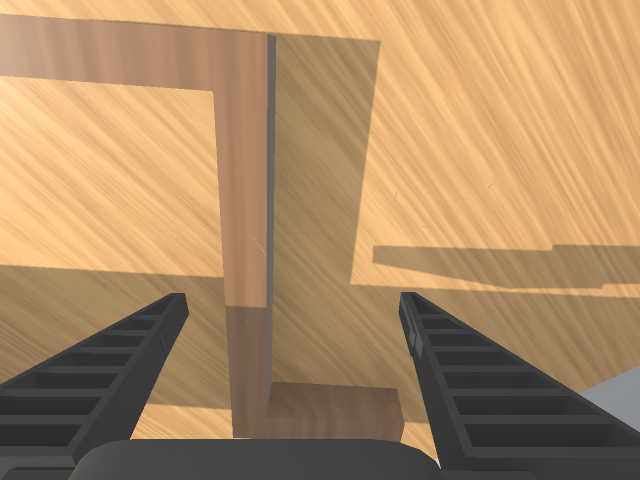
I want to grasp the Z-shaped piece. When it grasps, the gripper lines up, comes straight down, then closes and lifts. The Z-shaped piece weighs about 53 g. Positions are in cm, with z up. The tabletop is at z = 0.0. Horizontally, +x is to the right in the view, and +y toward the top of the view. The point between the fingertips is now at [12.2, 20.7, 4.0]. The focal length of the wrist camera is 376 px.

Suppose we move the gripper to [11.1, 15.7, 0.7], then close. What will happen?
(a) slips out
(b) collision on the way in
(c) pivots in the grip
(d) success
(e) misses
d

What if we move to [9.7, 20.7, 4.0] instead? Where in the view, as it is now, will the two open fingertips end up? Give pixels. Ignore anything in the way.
[104, 303] and [315, 302]

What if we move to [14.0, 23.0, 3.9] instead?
[240, 232] and [471, 231]

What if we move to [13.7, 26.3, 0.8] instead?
[239, 94] and [445, 91]

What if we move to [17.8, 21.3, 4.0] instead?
[374, 286] and [595, 285]
